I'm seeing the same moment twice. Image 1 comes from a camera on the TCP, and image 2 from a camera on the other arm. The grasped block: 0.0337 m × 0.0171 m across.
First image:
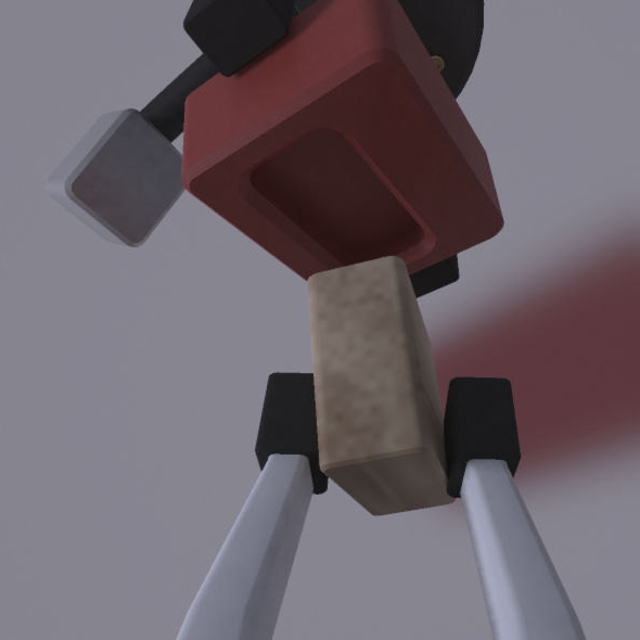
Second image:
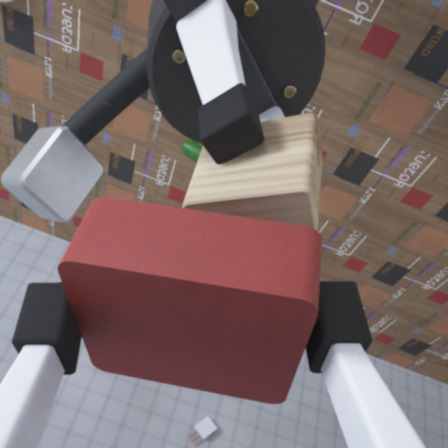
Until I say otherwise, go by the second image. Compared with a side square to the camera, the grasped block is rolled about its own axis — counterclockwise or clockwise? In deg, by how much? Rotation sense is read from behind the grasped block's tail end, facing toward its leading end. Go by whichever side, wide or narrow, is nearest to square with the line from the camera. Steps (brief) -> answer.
Across its leading end, its midline runs from (191,227) to (312,216)
Square to the camera, that would run from (188,211) to (310,233)
So it's rolled about 21° clockwise
Answer: 21° clockwise
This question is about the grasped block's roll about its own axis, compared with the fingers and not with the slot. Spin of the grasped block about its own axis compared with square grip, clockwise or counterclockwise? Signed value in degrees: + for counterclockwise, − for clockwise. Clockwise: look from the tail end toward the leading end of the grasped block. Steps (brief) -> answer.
Across its leading end, its midline runs from (191,227) to (312,216)
Square in the fingers, that would run from (196,237) to (308,204)
So it's rolled about 13° counterclockwise
Answer: 13
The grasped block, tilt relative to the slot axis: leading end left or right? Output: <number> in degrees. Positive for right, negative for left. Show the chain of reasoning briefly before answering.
Leading end at (248,222)
30 mm back along its center line: (262,155)
If it were straight, that would be at (262,155)
The difference has a component of 0.0 px right
At about 3.31 px/mm, that's 0.0 / 3.31 = 0.0 mm
Its tail end leans asin(0.0 / 30) = 0° that way
Answer: 0
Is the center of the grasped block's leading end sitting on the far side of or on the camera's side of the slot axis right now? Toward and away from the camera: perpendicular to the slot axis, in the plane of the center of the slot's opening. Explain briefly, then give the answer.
The second image: leading end at (248,222), slot at (203,267)
The first image: leading end at (375,314), slot at (345,218)
Let g be the gap along the axis, d the offset away from the second image's camera, and s the offset to the right in the second image
s ≈ 8.6 mm
In the second image it looks 14.5 mm out along the axis: 0.76 g - 0.65 d + 0.03 s = 14.5
In the first image it looks 3.8 mm across the axis (right is positive): 0.81 d + 0.59 s = 3.8
Solving: g = 17.4 mm, d = -1.6 mm
Answer: camera's side
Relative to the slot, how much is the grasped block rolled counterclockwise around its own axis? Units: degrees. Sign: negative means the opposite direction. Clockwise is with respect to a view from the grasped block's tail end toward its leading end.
-18
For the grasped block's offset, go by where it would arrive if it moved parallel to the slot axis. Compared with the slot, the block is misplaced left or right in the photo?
Right
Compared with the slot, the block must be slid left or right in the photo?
Left
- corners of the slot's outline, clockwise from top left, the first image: (240,185), (331,130), (432,245), (355,281)
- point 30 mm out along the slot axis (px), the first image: (359,353)
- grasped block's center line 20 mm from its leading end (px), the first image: (387,408)
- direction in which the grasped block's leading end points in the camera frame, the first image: [-0.11, -0.90, 0.43]
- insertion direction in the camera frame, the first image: [-0.11, -0.90, 0.43]
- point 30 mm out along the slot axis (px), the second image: (224,189)
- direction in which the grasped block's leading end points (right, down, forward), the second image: [-0.21, 0.78, -0.59]
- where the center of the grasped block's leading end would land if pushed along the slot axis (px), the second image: (238,271)
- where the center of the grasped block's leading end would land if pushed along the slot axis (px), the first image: (366,243)
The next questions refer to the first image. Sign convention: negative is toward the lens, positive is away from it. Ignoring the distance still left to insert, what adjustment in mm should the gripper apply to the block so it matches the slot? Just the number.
-8.0
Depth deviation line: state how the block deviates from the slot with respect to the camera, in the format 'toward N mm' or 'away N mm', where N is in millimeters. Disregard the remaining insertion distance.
away 8.0 mm
